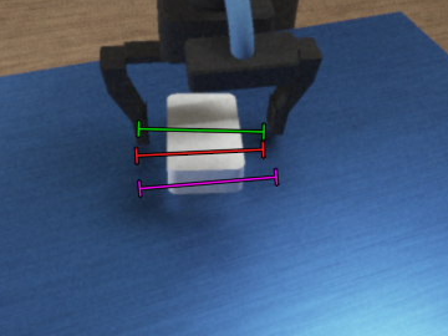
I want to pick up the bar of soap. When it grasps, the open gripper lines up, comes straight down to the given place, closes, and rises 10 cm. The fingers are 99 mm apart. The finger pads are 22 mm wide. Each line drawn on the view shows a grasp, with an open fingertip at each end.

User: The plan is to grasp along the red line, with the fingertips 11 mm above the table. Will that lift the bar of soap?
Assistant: Yes
